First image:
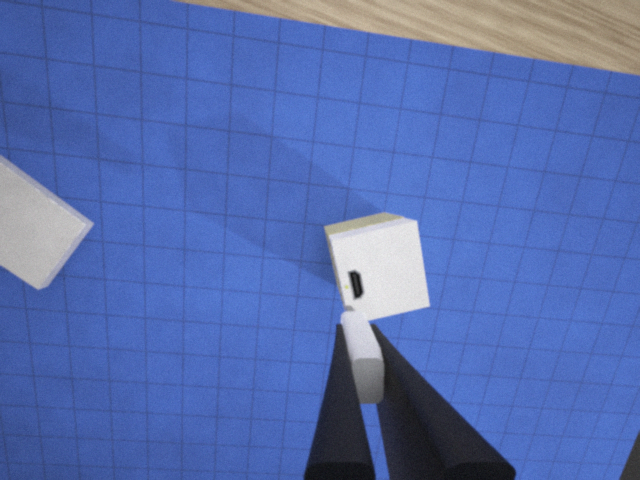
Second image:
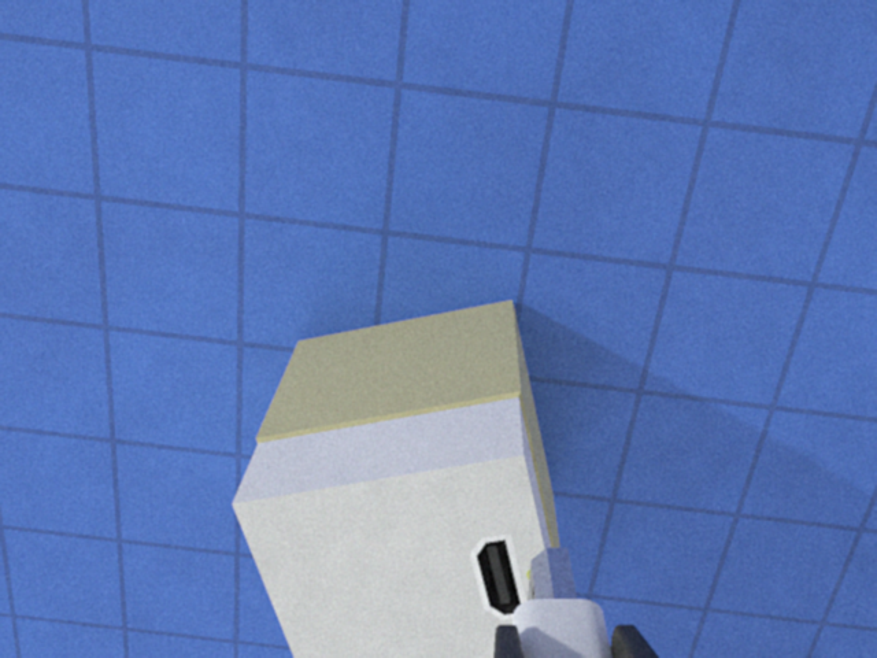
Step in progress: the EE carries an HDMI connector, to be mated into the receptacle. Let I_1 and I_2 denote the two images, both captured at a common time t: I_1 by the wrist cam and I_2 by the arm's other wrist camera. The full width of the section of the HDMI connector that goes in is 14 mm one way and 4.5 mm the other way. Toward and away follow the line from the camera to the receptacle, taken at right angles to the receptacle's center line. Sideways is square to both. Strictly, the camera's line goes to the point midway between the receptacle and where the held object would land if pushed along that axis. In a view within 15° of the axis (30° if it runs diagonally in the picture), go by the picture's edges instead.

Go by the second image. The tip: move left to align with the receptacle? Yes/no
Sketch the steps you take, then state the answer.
Tip at (546, 586), receptacle at (498, 578)
Gap along the axis ≈ 14.1 mm
Pushed straight in, it lands at (538, 517)
Its miss has a component of 44.1 px right
Scale that way ≈ 6.79 px/mm
Offset = 44.1 / 6.79 = 6.5 mm
Final answer: Yes
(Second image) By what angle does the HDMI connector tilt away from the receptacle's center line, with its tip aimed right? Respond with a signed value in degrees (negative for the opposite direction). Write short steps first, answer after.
Tip at (546, 586)
10 mm back along its center line: (555, 650)
If it were straight, that would be at (552, 645)
The difference has a component of 2.9 px right
At about 8.46 px/mm, that's 2.9 / 8.46 = 0.3 mm
Its back end leans asin(0.3 / 10) = 2° that way, so its tip points left
Final answer: -2
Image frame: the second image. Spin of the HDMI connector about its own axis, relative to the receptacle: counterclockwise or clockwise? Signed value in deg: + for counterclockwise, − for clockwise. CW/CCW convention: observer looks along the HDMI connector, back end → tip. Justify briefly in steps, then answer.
Across its tip, its midline runs from (528, 586) to (563, 586)
Matched to the receptacle, that would run from (528, 589) to (563, 583)
So it's rolled about 13° clockwise
Final answer: -13
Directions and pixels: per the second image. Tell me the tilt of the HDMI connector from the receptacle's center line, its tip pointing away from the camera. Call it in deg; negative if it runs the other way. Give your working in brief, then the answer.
Tip at (546, 586)
10 mm back along its center line: (555, 650)
If it were straight, that would be at (552, 645)
The difference has a component of 5.0 px farther from the camera
At about 6.26 px/mm, that's 5.0 / 6.26 = 0.8 mm
Its back end leans asin(0.8 / 10) = 5° that way, so its tip points closer to the camera
Final answer: -5
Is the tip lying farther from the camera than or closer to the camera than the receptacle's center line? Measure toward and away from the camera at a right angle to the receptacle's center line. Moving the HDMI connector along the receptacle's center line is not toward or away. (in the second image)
Closer
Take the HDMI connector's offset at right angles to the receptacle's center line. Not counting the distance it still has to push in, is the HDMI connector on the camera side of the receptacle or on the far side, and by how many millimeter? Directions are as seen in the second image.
On the camera side, 11.0 mm.
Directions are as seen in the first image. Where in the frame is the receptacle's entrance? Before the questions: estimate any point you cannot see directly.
(356, 284)
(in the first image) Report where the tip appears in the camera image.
(350, 319)
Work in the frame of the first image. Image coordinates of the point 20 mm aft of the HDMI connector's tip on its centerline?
(356, 343)
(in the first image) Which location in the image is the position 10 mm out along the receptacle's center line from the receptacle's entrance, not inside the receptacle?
(360, 292)
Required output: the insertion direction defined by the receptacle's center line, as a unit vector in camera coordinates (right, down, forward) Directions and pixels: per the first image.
[-0.04, -0.18, 0.98]
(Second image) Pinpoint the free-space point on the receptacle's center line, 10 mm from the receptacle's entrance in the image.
(500, 628)
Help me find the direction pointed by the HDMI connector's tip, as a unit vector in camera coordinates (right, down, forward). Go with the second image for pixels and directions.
[0.00, -0.49, 0.87]
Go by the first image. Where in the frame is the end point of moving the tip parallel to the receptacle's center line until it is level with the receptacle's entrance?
(345, 305)
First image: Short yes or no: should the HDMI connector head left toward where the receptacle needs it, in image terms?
No
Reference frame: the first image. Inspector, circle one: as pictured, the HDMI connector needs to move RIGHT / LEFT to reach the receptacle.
Right
